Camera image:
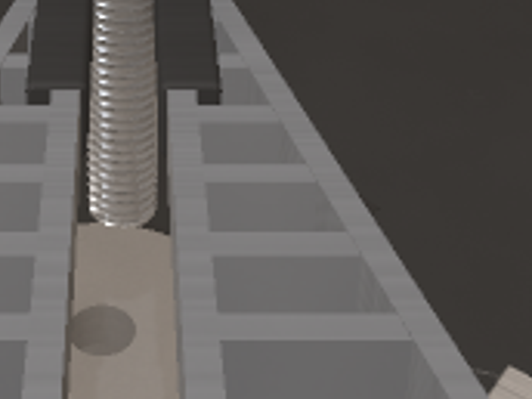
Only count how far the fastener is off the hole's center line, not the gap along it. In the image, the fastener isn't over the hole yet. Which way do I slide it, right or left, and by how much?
Left, 3.1 mm
